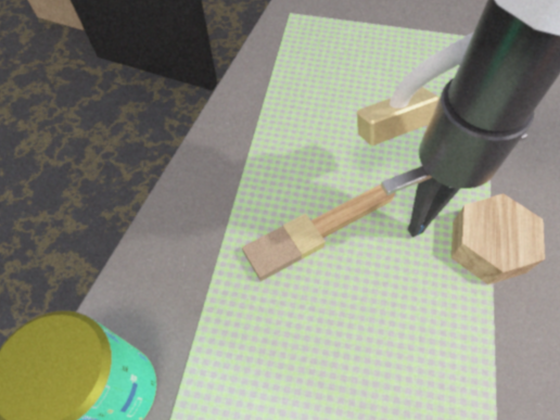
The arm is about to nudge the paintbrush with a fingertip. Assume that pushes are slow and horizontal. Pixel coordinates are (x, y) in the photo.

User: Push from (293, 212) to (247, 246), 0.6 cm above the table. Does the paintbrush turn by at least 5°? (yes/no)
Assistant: no
